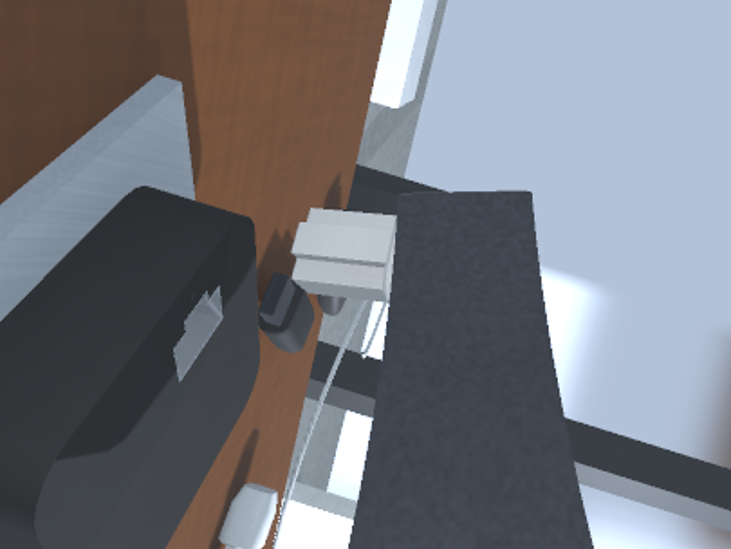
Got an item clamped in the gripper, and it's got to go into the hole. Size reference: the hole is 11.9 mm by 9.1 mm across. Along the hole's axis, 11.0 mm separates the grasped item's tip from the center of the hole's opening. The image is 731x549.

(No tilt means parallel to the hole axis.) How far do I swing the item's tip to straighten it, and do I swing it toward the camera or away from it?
12°, toward the camera
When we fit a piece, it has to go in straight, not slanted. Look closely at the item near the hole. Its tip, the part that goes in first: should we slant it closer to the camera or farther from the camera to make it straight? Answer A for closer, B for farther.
A
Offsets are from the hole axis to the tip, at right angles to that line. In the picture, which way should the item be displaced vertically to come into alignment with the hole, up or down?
Down
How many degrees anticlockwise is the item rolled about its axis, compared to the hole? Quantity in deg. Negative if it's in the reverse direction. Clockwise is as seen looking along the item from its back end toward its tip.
+27
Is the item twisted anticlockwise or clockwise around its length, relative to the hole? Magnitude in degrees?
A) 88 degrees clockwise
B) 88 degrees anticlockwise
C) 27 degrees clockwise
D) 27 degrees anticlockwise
D
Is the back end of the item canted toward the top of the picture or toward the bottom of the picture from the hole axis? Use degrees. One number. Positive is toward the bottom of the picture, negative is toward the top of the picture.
-9
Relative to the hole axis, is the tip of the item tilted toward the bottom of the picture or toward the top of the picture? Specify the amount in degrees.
9 degrees down
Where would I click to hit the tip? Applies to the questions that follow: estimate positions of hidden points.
(308, 250)
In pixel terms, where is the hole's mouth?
(199, 332)
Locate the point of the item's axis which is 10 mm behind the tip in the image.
(369, 257)
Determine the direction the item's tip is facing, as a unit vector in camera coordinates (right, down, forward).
[-0.97, -0.10, 0.21]
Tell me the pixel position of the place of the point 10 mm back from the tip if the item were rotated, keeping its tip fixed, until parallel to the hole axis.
(369, 269)
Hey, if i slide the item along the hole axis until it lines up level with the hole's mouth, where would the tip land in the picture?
(241, 230)
